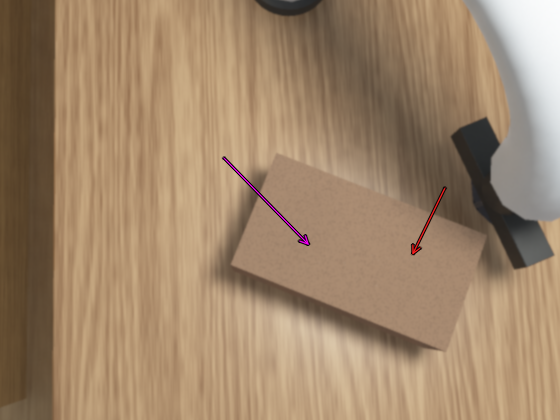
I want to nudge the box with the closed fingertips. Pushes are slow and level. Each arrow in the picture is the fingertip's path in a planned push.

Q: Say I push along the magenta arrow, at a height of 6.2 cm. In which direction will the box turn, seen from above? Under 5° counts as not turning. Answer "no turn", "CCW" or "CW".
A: CCW
